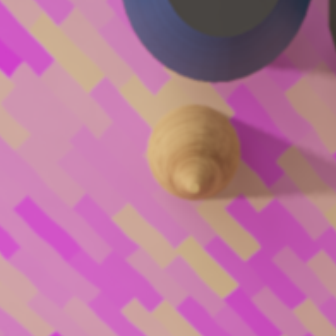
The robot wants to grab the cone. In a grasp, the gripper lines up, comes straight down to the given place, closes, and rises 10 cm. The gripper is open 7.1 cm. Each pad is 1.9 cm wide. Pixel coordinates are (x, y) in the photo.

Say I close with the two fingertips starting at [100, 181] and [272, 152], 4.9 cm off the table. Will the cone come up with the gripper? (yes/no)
yes
